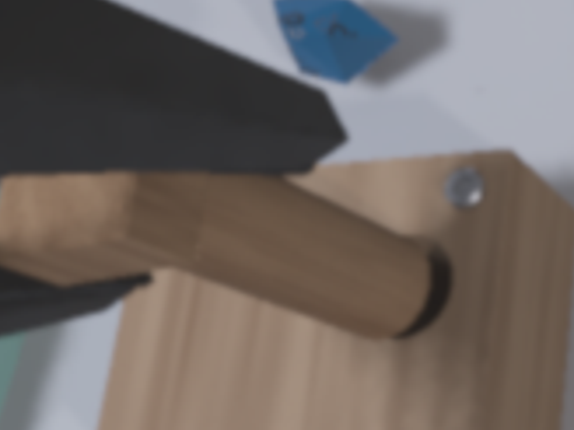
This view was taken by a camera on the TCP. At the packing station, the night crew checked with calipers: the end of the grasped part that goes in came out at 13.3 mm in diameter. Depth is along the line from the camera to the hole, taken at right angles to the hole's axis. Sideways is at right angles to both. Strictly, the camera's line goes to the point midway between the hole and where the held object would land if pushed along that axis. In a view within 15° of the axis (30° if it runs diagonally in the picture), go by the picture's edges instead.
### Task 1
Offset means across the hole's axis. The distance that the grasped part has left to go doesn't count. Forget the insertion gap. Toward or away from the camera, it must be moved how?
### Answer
Away from the camera

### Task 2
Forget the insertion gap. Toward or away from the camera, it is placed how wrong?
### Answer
Too much toward the camera

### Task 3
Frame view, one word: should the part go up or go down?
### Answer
up

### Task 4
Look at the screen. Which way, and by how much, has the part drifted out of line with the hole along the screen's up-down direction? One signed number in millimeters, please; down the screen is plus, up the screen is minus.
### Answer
+1.2 mm

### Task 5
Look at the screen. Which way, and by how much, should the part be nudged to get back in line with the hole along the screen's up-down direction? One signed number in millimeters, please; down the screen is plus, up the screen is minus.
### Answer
-1.2 mm

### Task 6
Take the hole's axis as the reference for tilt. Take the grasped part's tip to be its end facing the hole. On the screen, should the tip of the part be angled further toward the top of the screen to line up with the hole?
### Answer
No

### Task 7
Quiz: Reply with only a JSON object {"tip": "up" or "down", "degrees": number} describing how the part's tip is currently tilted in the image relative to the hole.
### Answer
{"tip": "up", "degrees": 6.1}

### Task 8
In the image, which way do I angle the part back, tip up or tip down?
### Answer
Tip down

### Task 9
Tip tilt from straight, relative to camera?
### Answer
7.5° toward the camera.
